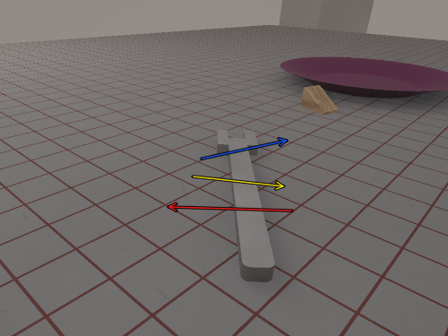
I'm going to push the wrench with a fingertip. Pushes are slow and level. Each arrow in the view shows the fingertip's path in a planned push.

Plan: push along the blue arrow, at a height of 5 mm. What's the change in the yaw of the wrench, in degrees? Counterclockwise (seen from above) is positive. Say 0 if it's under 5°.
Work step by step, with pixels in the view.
The push goes from (201, 158) to (286, 140).
In the view, it goes mostly right.
The center of mass is at (241, 176).
The push's line passes above the center of mass.
Pushing right, above the center of mass, turns it clockwise.
Answer: -33
